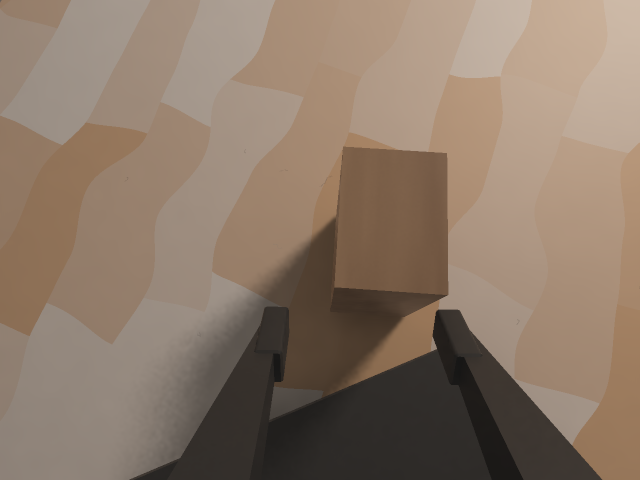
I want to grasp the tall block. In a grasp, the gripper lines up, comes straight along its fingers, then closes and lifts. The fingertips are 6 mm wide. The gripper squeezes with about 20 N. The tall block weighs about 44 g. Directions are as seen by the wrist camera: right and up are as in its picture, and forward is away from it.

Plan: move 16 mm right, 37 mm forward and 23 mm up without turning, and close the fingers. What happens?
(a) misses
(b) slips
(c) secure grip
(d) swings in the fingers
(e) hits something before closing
e

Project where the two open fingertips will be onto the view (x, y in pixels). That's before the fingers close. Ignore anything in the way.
[343, 232] and [451, 234]

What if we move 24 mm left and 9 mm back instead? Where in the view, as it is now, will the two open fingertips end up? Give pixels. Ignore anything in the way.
[184, 327] and [341, 330]

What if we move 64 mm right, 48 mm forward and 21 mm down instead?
[472, 352] and [574, 354]

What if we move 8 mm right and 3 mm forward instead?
[319, 318] and [459, 320]
